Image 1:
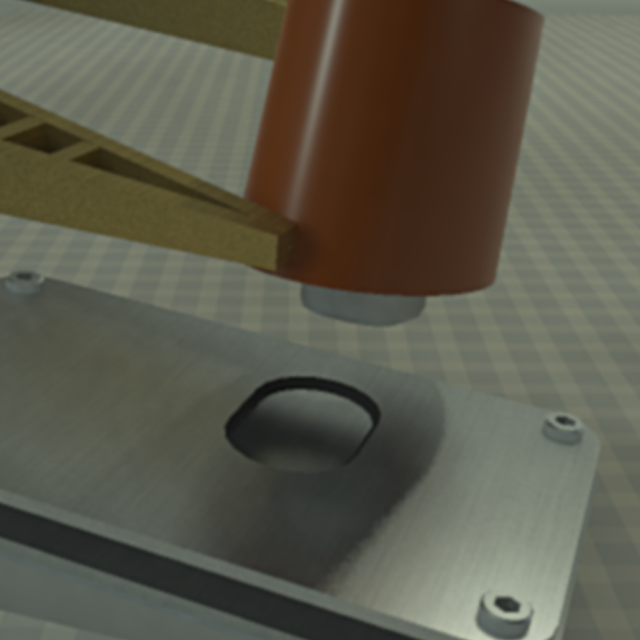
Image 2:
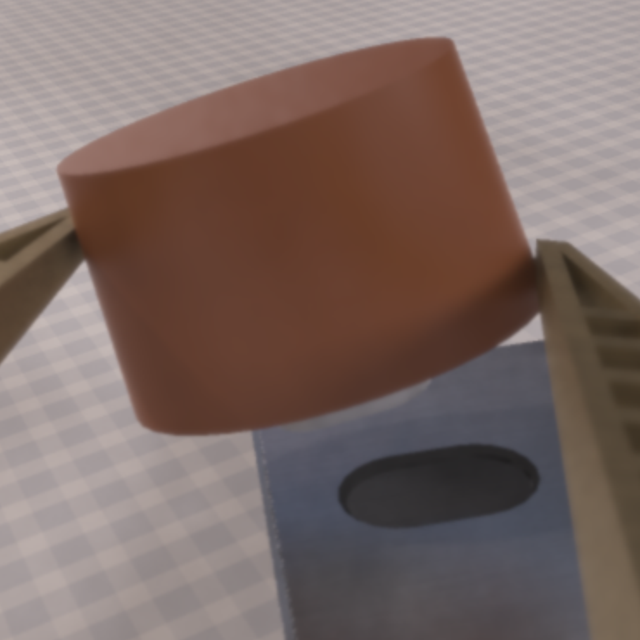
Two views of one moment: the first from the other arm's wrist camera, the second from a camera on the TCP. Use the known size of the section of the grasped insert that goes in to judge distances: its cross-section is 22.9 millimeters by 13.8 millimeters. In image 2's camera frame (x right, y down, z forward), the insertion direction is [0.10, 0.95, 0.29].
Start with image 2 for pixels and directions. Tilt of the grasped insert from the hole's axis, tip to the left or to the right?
right
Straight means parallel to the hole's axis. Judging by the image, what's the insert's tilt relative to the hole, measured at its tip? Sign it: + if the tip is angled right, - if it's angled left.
12°
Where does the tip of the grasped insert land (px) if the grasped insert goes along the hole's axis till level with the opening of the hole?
(362, 484)
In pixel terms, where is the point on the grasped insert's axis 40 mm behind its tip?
(256, 114)
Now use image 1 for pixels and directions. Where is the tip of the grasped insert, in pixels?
(362, 308)
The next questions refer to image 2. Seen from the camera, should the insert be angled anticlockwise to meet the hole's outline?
Yes
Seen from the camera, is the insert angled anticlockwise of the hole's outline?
No
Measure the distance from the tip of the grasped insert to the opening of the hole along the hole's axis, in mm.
13.6 mm
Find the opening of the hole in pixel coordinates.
(438, 483)
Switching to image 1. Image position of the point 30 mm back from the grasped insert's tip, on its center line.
(408, 84)
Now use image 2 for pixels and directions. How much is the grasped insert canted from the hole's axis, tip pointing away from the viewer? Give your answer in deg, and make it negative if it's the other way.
2
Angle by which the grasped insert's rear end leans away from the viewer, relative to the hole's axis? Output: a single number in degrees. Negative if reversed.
-2
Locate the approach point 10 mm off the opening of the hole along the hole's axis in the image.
(432, 417)
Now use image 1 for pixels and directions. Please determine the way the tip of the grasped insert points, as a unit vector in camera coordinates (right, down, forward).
[-0.19, 0.95, 0.26]
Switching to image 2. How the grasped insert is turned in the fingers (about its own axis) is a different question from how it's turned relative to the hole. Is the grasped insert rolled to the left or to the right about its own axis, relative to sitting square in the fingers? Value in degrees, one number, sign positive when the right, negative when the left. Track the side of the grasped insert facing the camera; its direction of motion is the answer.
8
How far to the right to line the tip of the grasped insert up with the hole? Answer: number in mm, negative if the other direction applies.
10.2
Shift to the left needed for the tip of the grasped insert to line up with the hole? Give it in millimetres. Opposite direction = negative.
-10.2
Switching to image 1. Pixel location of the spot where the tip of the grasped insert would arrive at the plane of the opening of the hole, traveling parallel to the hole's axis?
(348, 396)
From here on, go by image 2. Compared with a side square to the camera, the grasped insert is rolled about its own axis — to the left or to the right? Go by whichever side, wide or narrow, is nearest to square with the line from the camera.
left
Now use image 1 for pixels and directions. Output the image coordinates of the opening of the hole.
(305, 420)
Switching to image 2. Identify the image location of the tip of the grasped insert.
(352, 393)
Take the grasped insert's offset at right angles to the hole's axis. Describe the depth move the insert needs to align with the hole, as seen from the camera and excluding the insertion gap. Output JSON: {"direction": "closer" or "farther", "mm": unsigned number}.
{"direction": "closer", "mm": 1.5}
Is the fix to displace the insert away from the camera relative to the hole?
No
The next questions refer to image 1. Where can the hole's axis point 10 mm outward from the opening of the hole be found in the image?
(314, 353)
